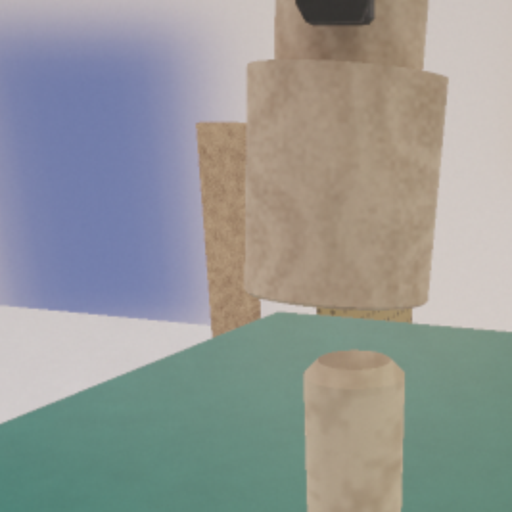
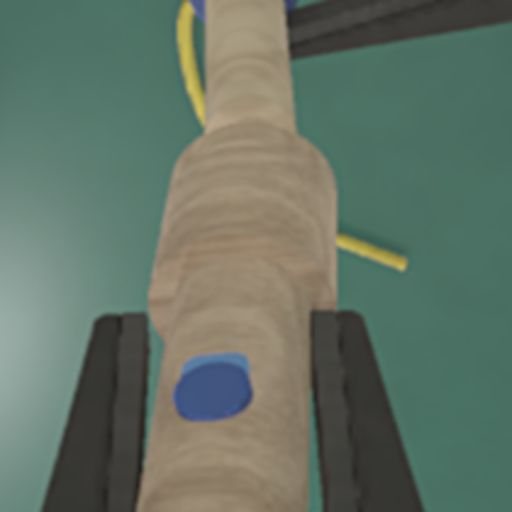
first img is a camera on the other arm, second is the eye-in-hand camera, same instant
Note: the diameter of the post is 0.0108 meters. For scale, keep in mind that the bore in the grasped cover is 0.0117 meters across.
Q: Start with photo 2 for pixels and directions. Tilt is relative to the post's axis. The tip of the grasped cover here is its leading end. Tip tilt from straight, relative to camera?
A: 3° away from the camera.
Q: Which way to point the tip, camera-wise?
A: Toward the camera.
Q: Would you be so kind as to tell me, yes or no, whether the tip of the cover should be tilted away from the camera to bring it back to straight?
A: No
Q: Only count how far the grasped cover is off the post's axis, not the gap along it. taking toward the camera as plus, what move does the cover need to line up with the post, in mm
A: +2 mm
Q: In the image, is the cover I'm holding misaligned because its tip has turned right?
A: Yes
